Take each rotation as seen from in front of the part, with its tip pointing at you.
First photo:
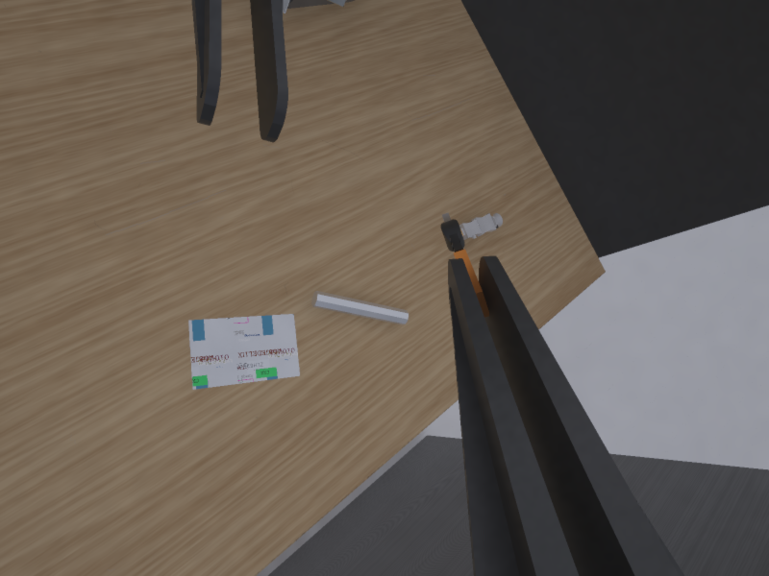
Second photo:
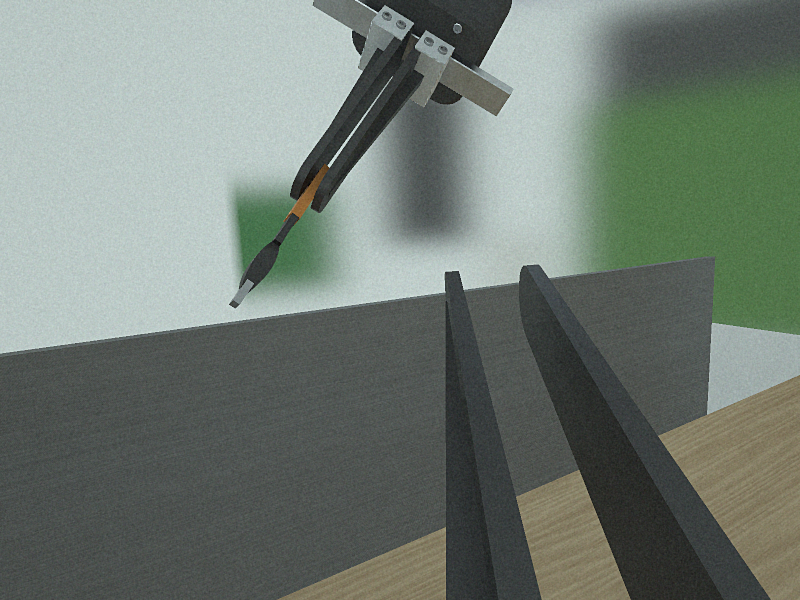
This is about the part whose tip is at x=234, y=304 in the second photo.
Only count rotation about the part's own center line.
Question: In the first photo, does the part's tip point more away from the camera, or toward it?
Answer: Away
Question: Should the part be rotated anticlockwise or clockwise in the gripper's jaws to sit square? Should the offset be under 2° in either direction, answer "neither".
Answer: Anticlockwise
